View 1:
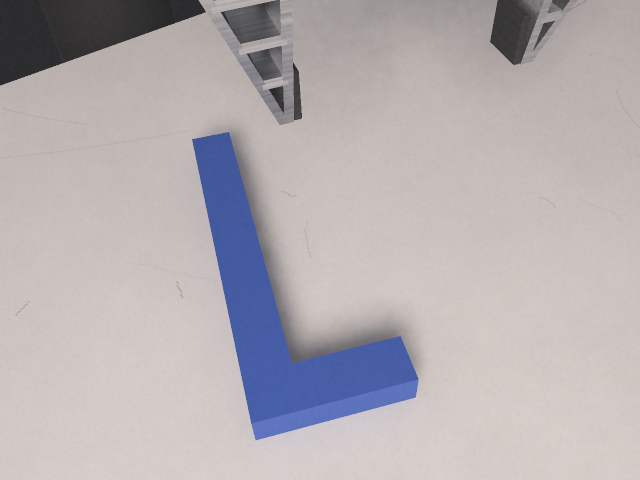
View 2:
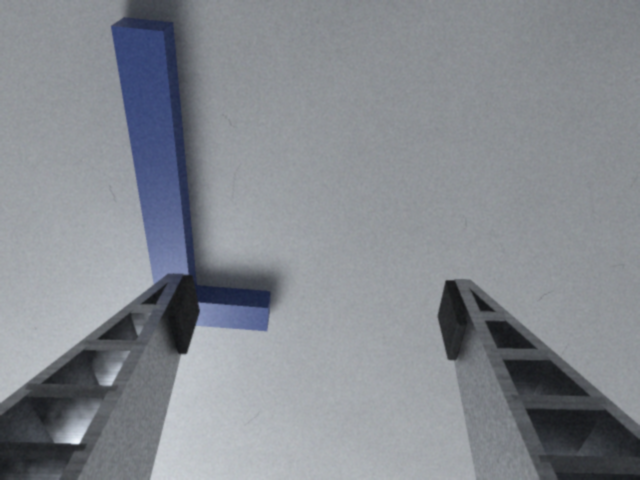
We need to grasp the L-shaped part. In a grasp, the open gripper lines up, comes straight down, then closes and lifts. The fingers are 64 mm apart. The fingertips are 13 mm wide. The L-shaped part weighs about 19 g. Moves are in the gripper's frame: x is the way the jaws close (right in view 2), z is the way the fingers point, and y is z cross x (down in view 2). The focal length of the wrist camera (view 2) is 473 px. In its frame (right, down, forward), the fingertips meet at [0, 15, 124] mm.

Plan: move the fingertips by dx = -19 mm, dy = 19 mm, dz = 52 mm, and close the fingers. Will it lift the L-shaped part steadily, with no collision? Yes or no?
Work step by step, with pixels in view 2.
Open fingertips: [184, 231] and [355, 234]
Their height above the table: 4 mm
Way in: a finger hits the L-shaped part at [178, 255].
Answer: No

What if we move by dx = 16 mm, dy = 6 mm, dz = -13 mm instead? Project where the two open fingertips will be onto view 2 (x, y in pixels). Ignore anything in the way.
[252, 348] and [511, 353]

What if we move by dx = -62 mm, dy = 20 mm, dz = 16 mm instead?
[22, 299] and [223, 304]
